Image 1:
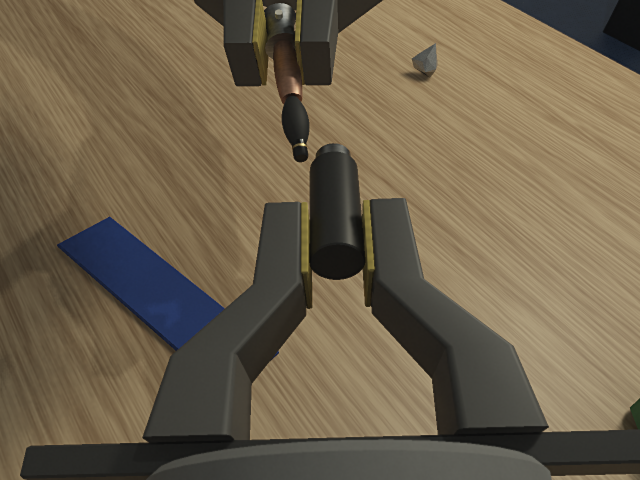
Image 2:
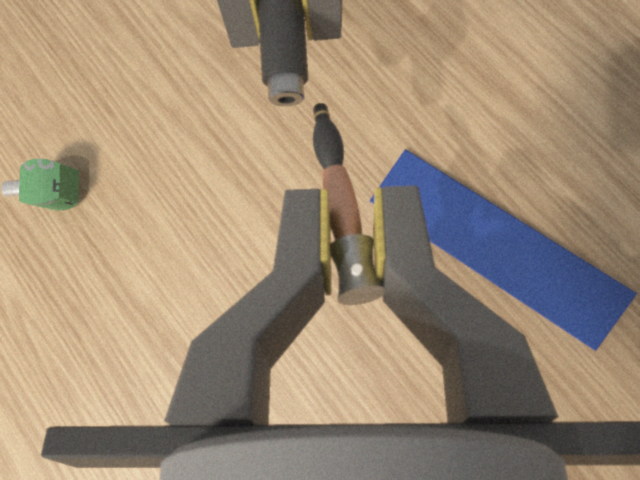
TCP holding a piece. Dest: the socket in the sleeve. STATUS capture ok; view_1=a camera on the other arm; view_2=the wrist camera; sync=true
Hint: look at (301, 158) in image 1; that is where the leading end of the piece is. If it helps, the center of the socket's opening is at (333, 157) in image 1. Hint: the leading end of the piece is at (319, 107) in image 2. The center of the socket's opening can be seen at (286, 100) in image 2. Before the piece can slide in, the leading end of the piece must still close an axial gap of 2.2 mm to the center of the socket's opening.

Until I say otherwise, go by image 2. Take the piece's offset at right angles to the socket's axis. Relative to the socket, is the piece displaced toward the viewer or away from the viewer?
Away from the viewer

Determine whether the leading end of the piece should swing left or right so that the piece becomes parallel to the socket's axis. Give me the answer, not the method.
Right

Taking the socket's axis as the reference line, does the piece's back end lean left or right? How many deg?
Right, 6°

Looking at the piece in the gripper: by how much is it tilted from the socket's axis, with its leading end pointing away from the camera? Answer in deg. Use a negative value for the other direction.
17

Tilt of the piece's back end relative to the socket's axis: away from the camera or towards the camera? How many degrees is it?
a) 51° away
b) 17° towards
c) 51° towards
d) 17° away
b

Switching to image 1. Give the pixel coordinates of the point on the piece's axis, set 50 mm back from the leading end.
(281, 33)

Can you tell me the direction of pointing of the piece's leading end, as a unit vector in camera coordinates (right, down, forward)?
[0.15, 0.88, -0.45]

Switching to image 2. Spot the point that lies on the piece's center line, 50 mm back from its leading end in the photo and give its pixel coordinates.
(355, 268)

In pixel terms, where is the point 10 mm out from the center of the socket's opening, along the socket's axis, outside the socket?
(288, 134)

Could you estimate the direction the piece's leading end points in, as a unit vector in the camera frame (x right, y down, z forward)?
[-0.17, -0.88, 0.43]

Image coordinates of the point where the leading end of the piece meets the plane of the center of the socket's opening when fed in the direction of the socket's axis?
(319, 99)

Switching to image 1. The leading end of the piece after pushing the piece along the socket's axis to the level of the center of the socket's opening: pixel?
(301, 163)

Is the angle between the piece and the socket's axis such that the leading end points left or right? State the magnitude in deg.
Right, 8°

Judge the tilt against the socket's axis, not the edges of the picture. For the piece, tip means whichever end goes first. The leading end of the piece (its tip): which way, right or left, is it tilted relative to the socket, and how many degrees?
Right, 8°

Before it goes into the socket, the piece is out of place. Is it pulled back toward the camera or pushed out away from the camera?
Pushed out

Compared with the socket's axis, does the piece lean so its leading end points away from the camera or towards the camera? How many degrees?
Away, 17°
